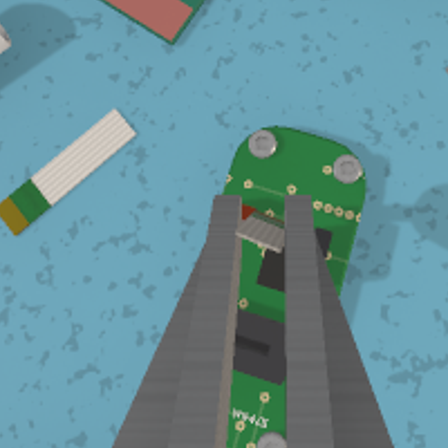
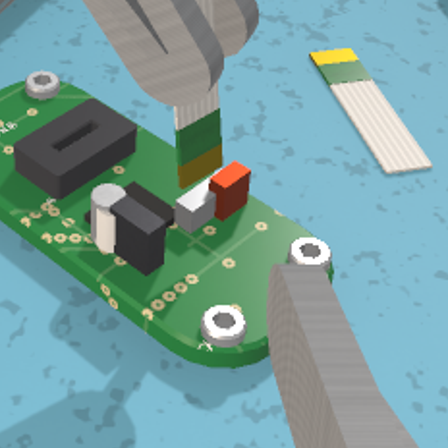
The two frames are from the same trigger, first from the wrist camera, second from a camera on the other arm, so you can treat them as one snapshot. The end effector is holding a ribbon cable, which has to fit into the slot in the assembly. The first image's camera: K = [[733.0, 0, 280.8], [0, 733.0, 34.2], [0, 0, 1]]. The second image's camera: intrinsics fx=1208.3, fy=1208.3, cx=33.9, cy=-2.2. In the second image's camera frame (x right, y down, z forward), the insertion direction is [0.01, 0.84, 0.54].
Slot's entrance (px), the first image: [246, 343]
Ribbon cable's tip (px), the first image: [273, 219]
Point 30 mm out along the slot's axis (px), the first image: [234, 365]
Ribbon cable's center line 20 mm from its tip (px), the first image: [264, 231]
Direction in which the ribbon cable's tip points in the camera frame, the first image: [0.07, 0.15, 0.99]
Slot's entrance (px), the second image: [75, 135]
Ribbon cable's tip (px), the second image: [201, 176]
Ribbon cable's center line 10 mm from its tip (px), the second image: [197, 118]
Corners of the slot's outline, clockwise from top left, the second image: [51, 145], [92, 120], [99, 125], [59, 150]
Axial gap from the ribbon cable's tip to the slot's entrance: 6 mm
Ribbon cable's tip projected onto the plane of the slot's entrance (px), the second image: [198, 206]
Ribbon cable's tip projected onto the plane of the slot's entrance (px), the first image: [274, 220]
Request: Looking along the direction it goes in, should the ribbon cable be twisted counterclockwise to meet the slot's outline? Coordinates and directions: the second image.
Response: Yes.
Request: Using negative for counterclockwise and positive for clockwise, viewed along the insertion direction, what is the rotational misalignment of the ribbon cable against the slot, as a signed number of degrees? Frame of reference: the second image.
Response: +4.9°
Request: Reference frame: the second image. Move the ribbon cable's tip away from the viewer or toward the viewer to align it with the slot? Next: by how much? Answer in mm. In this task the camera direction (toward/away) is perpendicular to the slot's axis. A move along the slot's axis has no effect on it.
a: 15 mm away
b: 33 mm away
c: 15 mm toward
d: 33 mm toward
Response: a
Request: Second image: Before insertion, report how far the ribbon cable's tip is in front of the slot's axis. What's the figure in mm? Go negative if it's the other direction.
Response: +15
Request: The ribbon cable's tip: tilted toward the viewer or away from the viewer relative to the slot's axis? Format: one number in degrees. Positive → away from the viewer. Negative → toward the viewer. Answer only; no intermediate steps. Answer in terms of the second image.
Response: -5.9
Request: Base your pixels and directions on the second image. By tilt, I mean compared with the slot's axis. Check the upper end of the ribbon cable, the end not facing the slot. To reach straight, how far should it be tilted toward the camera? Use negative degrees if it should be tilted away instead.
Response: 5.9°
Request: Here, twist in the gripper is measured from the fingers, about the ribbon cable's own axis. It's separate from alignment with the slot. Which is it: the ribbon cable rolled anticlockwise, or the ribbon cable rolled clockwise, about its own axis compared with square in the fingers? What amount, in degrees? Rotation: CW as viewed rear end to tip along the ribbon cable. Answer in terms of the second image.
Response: 21.1° clockwise
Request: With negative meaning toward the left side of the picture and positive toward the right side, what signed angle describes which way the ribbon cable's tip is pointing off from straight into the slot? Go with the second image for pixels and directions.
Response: +6.2°
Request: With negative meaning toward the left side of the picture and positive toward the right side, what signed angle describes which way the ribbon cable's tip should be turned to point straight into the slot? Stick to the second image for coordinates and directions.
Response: -6.2°
